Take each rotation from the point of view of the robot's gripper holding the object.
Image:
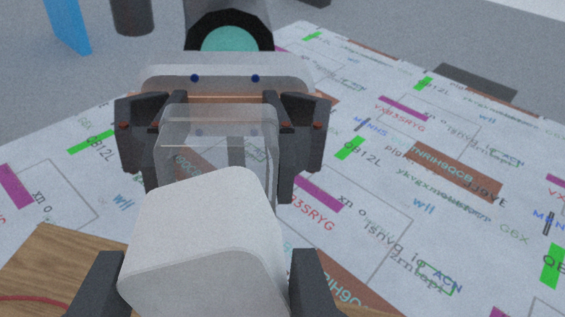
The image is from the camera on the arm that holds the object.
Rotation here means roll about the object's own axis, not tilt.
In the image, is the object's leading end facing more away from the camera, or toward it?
away

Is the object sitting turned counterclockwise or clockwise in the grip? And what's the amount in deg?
counterclockwise, 20°
